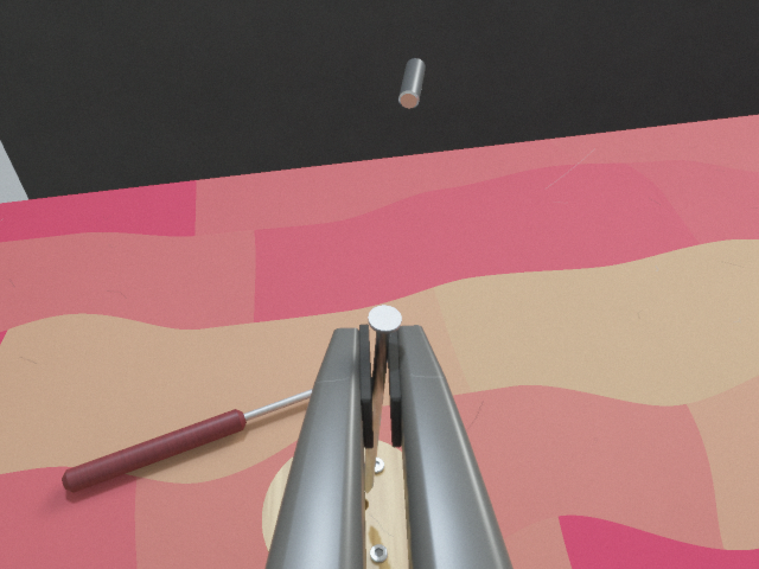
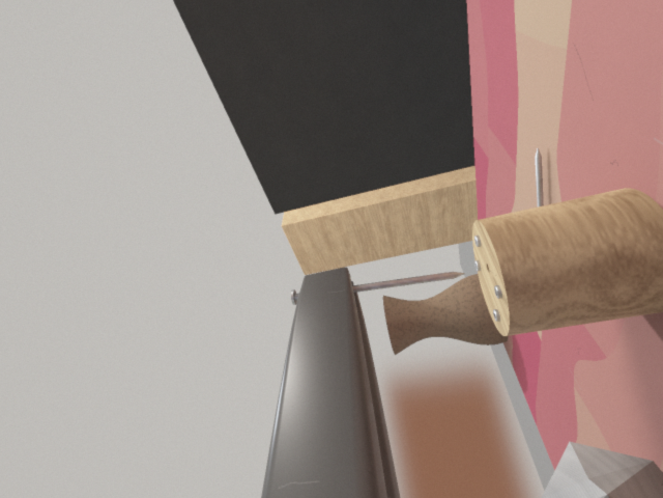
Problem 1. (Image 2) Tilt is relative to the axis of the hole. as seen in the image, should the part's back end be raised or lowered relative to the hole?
it should be lowered.
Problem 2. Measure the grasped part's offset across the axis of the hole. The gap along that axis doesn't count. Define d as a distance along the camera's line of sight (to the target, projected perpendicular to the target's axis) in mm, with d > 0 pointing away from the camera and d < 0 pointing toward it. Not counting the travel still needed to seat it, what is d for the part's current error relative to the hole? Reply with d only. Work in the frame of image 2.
-2
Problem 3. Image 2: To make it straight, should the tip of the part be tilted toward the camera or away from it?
The tip should be tilted 4° toward the camera.
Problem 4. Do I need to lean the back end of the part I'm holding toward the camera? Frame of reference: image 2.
No.
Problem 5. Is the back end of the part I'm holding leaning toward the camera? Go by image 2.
Yes.
